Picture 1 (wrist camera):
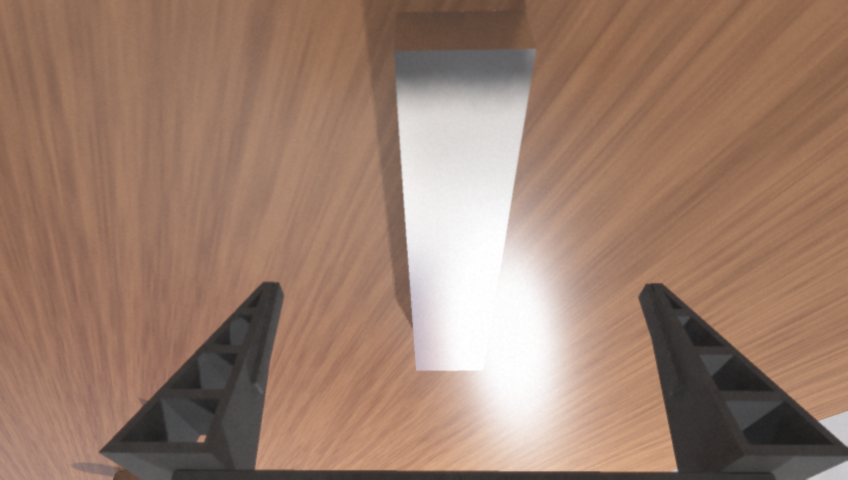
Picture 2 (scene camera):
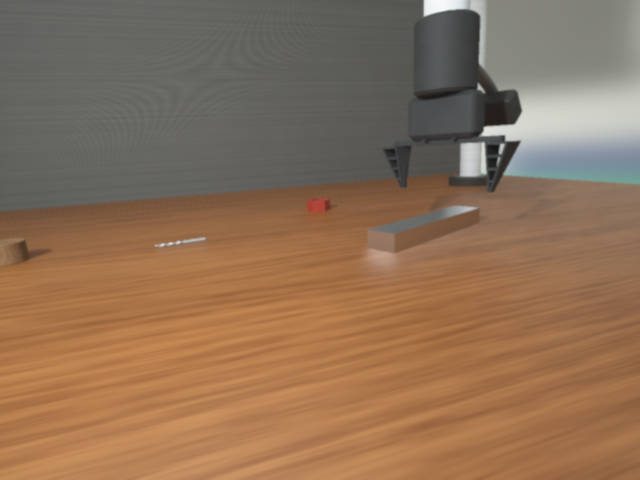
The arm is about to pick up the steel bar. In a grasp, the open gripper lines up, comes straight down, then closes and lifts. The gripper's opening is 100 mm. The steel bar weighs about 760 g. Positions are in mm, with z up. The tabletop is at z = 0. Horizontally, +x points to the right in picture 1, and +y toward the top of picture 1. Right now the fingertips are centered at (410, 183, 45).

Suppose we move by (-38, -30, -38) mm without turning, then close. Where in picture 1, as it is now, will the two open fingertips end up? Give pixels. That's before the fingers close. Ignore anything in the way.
(217, 250) and (484, 251)

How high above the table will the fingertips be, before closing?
8 mm

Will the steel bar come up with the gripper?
No.
